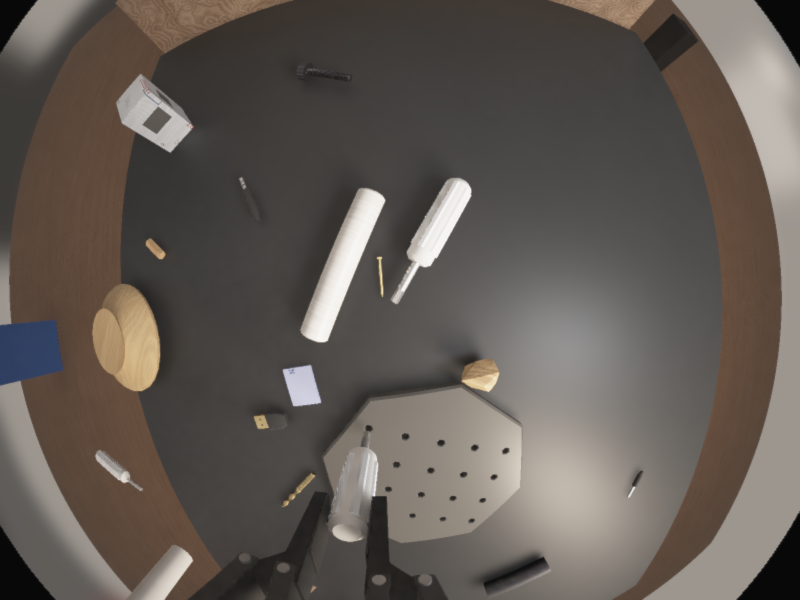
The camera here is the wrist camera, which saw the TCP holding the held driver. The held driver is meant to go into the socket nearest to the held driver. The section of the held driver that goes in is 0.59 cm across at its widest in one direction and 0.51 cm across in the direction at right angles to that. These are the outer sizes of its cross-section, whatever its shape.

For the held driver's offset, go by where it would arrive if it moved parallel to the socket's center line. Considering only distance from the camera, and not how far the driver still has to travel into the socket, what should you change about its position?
Move it closer to the camera
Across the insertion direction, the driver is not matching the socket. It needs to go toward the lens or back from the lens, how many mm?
Toward the lens, 1.9 mm.
